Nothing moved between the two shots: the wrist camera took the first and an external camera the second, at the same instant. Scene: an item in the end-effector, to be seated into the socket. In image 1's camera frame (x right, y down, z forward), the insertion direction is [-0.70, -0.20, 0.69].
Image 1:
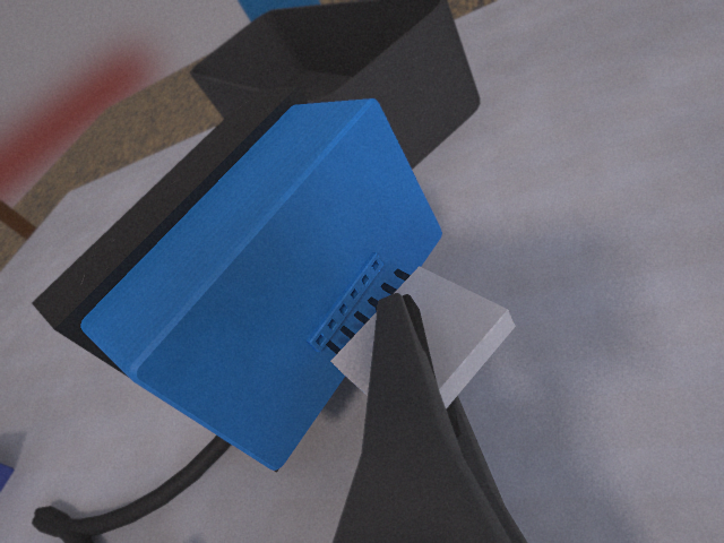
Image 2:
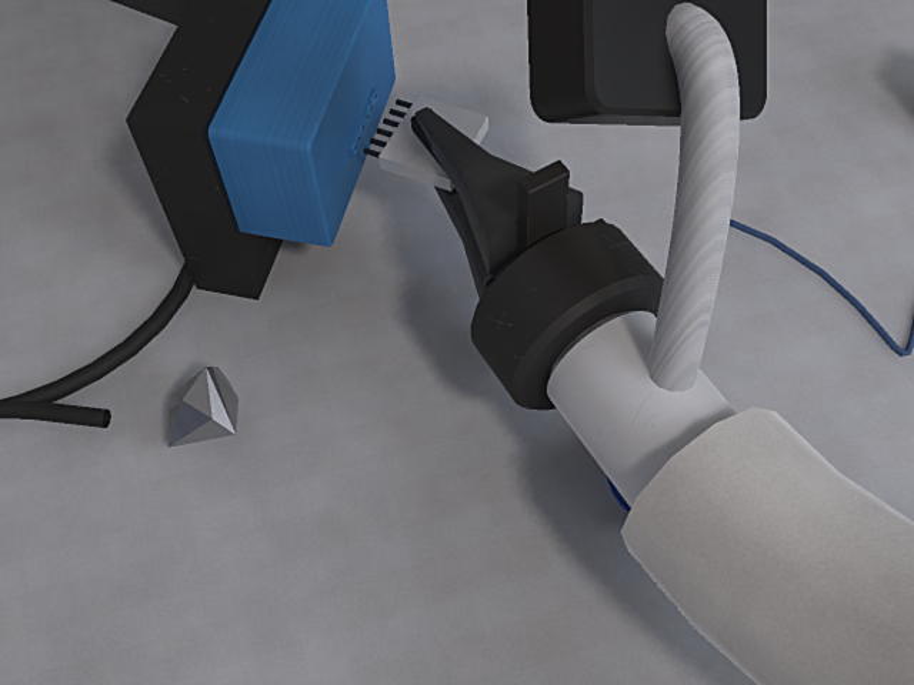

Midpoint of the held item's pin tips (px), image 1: x=363, y=307
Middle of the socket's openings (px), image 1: x=349, y=301
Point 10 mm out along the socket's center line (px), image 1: x=376, y=311
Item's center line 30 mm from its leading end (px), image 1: x=446, y=363
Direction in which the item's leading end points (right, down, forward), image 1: [-0.57, -0.33, 0.75]
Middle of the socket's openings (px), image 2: x=366, y=123
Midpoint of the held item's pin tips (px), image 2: x=380, y=125
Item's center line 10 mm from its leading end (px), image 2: x=405, y=133
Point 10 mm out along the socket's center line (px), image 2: x=393, y=127
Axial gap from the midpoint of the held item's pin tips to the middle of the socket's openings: 5 mm
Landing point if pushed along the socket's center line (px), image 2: x=365, y=123
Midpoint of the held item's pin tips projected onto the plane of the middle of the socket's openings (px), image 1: x=349, y=302

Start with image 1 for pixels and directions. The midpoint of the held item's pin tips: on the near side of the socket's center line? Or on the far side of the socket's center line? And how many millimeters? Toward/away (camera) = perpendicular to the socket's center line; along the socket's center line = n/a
0 mm

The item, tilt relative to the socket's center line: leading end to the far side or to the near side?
Far side

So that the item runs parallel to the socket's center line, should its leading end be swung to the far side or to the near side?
Near side

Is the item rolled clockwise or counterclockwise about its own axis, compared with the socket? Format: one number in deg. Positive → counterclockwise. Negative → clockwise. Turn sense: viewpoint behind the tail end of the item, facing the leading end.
0

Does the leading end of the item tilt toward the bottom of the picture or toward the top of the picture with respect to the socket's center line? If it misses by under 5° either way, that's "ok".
Up

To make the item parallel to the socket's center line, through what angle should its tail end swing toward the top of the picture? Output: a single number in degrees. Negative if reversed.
10

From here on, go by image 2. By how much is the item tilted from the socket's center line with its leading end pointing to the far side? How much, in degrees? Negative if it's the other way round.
8

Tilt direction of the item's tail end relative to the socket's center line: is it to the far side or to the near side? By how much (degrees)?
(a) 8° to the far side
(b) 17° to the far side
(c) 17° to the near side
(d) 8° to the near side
d
